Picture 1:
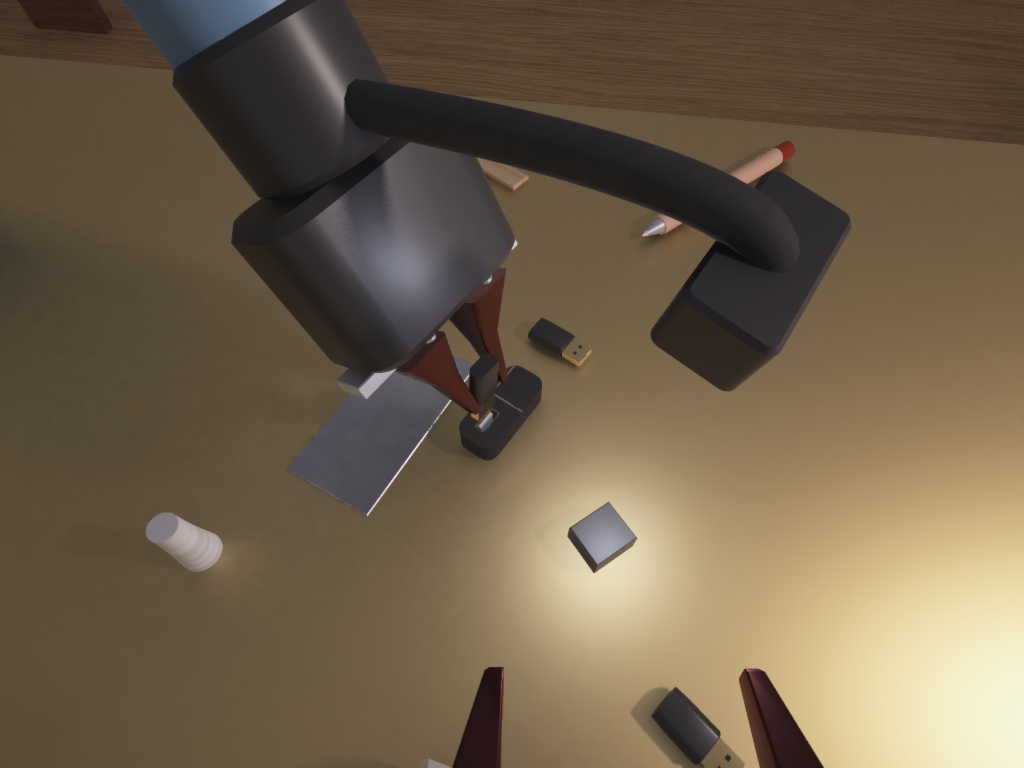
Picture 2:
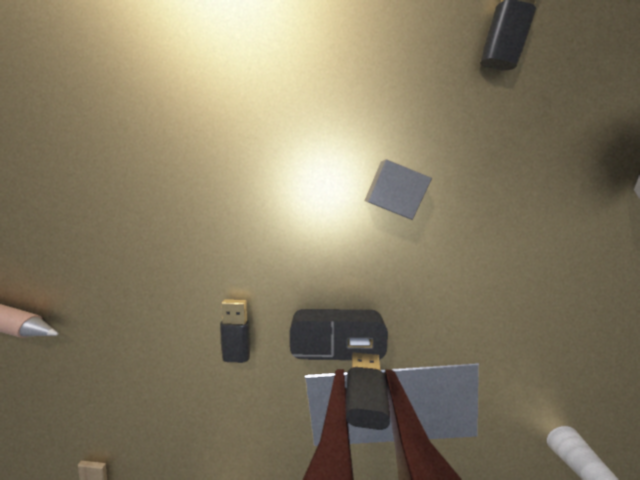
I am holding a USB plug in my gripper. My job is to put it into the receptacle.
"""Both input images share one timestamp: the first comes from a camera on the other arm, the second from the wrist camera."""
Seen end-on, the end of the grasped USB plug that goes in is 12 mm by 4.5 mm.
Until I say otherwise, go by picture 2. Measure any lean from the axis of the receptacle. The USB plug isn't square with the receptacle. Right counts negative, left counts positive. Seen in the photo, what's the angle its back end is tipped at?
6.5°
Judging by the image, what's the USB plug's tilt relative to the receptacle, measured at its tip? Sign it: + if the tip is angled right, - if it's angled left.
6.5°
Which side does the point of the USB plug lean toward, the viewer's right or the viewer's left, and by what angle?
The viewer's right, 6.5°
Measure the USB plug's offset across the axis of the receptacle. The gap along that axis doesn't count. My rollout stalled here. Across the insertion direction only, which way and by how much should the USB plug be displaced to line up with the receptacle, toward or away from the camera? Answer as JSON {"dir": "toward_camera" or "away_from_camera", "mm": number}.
{"dir": "toward_camera", "mm": 1.5}
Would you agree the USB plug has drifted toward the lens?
No
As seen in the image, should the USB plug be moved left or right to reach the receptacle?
Left
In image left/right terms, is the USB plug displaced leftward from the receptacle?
No
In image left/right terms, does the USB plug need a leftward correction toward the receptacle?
Yes
